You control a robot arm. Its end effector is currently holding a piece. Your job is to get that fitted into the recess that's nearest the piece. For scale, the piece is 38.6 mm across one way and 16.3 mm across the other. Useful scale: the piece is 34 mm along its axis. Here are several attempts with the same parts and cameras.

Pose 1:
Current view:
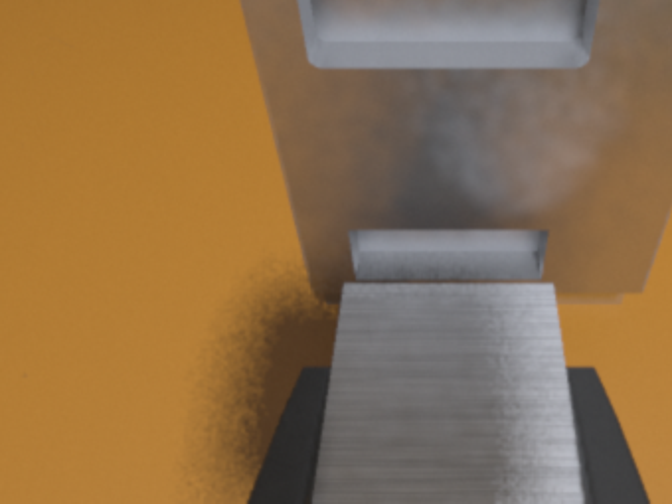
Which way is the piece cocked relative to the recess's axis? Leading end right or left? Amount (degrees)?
0°
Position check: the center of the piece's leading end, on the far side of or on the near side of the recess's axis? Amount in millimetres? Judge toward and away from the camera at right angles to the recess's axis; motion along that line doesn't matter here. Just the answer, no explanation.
0.0 mm
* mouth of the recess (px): (448, 255)
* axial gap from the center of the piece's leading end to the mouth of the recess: 11.1 mm

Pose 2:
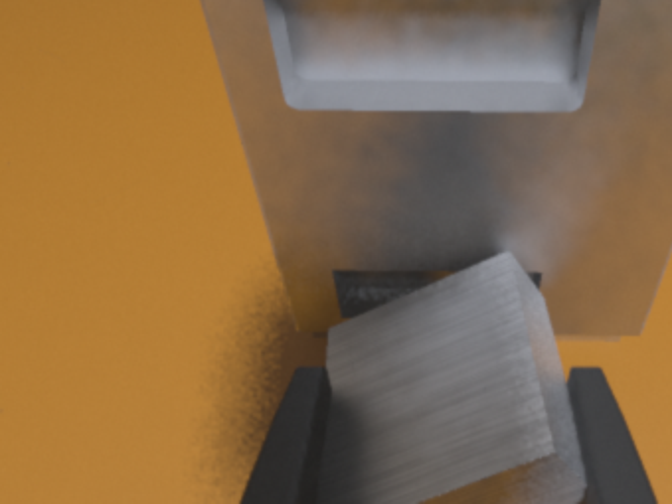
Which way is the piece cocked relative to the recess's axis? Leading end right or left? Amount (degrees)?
6° left
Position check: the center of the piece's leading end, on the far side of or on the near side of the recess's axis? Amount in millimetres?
0.0 mm
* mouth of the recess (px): (437, 296)
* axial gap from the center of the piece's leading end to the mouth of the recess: 3.3 mm

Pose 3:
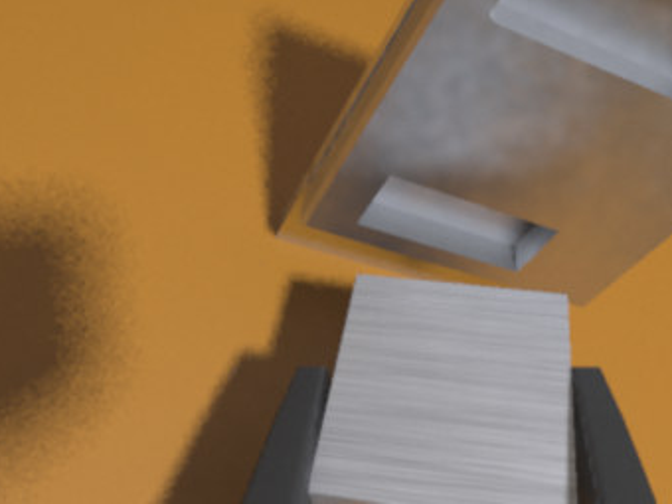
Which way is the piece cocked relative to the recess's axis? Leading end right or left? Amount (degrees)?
6° right
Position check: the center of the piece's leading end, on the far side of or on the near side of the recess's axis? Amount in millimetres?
0.3 mm to the near side
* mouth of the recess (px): (458, 227)
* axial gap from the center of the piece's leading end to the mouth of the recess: 17.5 mm

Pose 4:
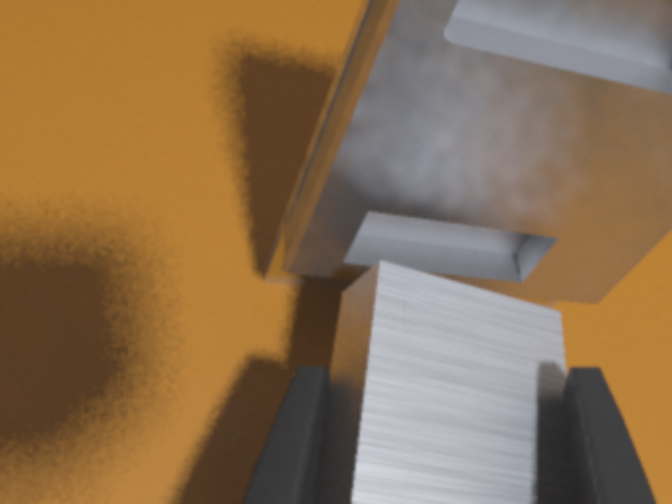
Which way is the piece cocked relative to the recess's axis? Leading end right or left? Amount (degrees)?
8° right
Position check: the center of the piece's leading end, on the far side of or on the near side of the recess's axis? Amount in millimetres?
2.0 mm to the far side
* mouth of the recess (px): (452, 250)
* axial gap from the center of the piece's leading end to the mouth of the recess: 9.5 mm

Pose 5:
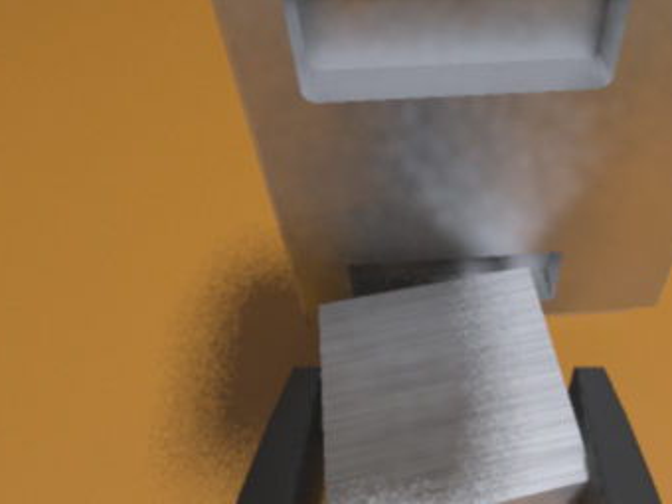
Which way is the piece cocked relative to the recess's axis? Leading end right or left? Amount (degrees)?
7° left
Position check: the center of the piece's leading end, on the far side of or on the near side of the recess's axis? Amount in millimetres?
1.7 mm to the far side
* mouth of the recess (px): (456, 283)
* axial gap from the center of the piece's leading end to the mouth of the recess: 2.9 mm

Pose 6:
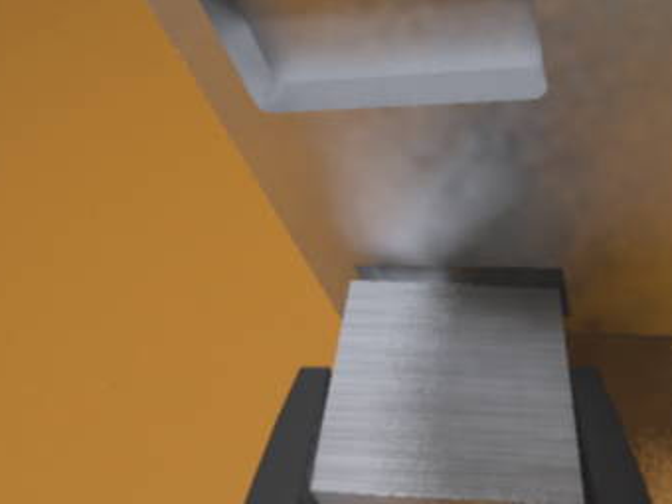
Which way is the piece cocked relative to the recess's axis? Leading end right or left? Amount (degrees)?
5° left
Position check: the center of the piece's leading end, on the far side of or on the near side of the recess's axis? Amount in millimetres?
2.5 mm to the far side
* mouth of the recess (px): (463, 291)
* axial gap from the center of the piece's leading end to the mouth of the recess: 2.7 mm

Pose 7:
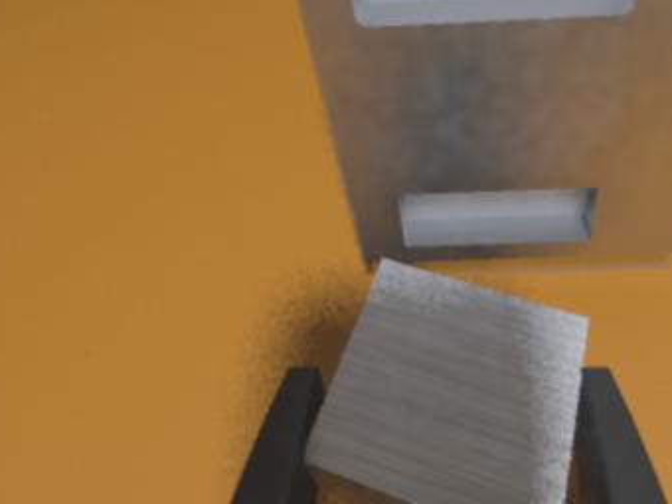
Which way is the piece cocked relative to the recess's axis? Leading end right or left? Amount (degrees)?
17° right
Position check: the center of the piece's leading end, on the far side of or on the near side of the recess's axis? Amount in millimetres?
4.3 mm to the far side
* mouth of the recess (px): (497, 218)
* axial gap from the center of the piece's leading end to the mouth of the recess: 16.5 mm

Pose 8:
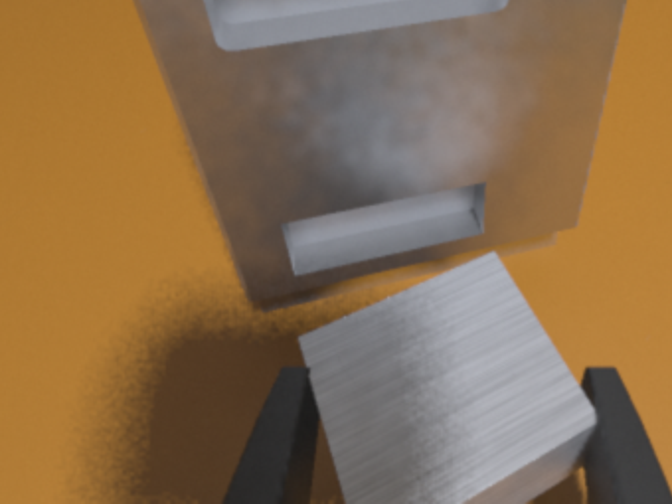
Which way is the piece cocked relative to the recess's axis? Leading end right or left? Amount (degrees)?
12° left
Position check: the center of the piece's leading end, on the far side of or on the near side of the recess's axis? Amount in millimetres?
7.4 mm to the far side
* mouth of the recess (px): (389, 229)
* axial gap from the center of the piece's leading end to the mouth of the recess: 14.3 mm
